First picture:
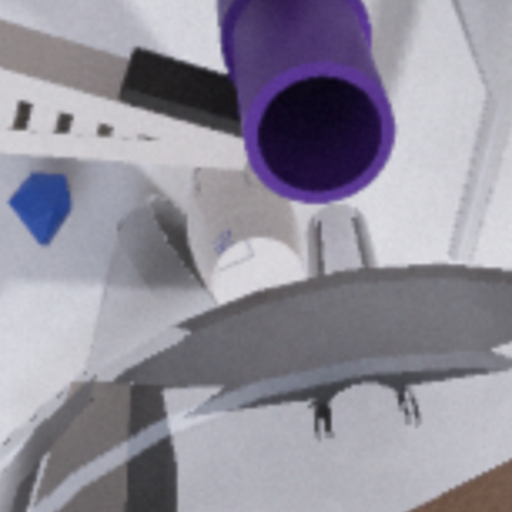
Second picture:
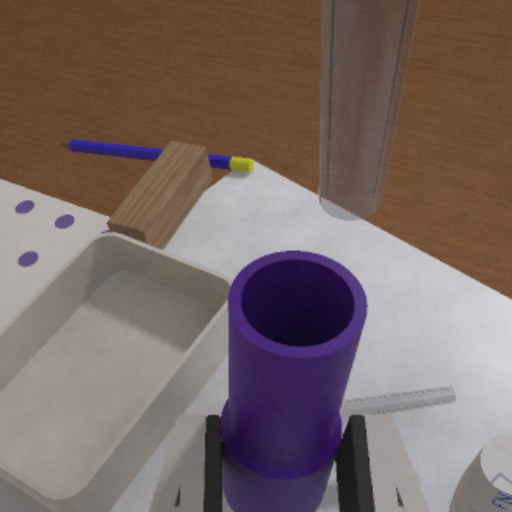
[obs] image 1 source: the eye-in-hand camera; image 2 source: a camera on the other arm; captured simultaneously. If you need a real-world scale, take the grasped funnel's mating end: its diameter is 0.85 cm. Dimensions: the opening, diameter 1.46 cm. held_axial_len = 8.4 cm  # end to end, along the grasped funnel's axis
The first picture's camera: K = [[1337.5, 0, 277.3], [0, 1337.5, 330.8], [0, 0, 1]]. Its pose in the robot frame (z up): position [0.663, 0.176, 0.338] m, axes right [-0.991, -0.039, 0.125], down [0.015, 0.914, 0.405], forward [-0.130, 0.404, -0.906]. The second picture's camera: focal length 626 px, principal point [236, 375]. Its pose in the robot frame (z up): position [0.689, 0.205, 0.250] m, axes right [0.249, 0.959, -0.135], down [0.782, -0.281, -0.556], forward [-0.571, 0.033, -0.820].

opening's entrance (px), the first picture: [319, 135]
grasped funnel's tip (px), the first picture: [337, 233]
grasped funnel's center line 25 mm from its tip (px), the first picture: [352, 330]
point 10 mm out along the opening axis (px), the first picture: [329, 171]
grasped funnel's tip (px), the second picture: [350, 197]
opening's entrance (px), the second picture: [297, 300]
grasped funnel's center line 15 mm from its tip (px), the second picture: [362, 74]
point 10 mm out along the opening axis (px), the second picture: [305, 244]
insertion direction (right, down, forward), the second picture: [-0.01, 0.55, 0.83]
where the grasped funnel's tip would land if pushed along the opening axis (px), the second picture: [331, 289]
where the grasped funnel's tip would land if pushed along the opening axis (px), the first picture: [323, 173]
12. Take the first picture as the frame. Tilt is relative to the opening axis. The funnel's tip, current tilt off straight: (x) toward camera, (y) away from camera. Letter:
y
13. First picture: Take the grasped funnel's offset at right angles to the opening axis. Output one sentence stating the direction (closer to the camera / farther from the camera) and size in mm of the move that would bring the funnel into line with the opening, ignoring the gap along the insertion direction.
Move it 5 mm closer to the camera.
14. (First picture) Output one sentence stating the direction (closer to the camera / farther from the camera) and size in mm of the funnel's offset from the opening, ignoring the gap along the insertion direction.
The funnel is 5 mm farther from the camera.
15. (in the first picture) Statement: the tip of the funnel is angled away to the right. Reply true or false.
true
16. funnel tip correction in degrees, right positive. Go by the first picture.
-2
